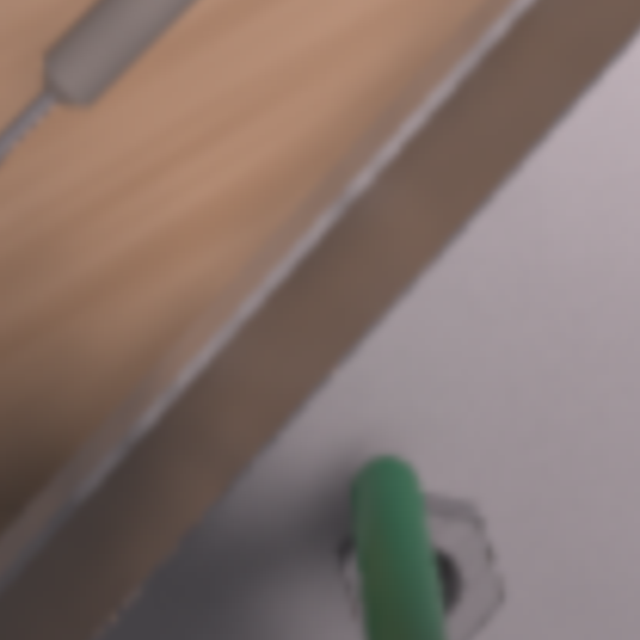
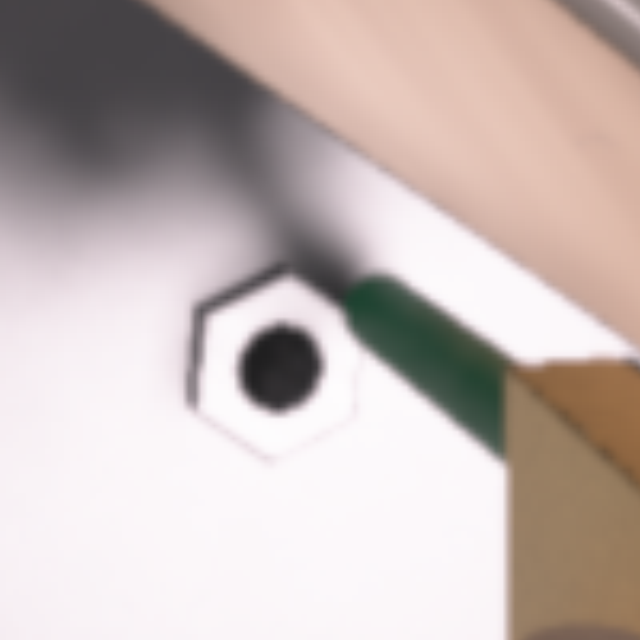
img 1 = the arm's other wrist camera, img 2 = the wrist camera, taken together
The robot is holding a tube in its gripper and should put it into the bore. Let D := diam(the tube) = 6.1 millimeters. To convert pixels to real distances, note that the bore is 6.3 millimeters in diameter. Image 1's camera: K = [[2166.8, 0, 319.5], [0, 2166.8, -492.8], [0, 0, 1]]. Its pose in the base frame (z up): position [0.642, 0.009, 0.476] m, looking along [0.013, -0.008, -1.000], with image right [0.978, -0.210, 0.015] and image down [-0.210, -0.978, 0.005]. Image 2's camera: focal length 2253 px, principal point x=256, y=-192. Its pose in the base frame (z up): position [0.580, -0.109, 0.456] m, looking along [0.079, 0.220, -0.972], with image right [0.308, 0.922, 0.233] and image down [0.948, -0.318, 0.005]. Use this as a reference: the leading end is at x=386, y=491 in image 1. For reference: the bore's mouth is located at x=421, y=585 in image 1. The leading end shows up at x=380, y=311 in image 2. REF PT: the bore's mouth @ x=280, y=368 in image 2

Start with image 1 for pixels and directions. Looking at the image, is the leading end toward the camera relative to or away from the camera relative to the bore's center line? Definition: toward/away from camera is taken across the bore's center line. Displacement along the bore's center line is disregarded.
toward
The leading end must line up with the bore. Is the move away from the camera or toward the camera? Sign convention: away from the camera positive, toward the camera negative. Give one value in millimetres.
8
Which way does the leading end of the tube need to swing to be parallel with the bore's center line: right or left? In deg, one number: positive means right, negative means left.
1
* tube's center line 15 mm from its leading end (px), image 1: x=397, y=576
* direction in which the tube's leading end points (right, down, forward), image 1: [-0.03, 0.01, 1.00]
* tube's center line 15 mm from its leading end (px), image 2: x=446, y=361
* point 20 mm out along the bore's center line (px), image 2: x=354, y=442
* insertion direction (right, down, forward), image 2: [-0.23, 0.00, 0.97]
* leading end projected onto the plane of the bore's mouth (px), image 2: x=379, y=311
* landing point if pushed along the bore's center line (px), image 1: x=386, y=490
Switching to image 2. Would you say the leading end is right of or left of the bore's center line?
right
